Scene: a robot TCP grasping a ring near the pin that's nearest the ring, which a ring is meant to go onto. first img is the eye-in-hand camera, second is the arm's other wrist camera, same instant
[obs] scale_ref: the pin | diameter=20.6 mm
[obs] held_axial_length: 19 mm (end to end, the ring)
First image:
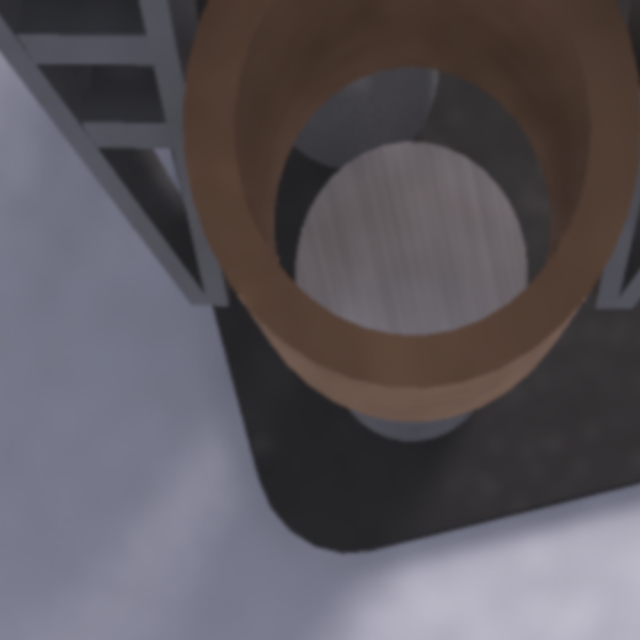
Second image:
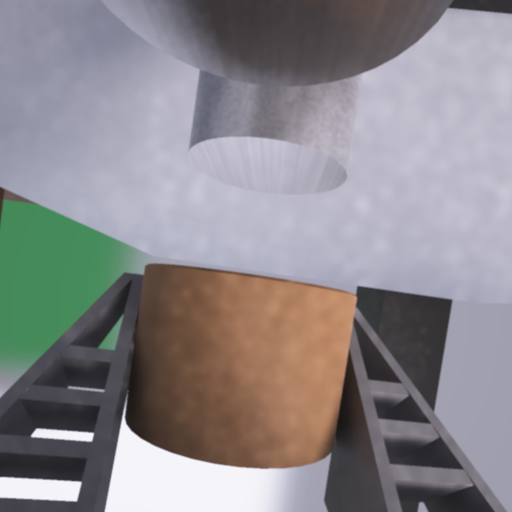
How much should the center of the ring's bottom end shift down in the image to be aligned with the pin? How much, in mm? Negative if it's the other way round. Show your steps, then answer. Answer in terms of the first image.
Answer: Leading end at (412, 229), pin at (411, 275)
Gap along the axis ≈ 14.4 mm
Pushed straight on, it lands at (412, 275)
Its miss has a component of 0.3 px down in the image
Scale that way ≈ 12.55 px/mm
Offset = 0.3 / 12.55 = 0.0 mm
=> 0.0
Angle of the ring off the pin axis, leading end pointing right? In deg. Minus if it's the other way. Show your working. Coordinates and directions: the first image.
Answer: Leading end at (412, 229)
10 mm back along its center line: (412, 188)
If it were straight, that would be at (412, 188)
The difference has a component of 0.1 px left
At about 14.8 px/mm, that's 0.1 / 14.8 = 0.0 mm
Its rear end leans asin(0.0 / 10) = 0° that way
=> 0
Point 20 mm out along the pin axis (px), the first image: (411, 207)
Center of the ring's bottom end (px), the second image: (251, 280)
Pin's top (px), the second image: (266, 170)
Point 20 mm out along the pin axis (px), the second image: (244, 322)
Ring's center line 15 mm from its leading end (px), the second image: (234, 392)
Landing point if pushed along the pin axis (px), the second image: (267, 171)
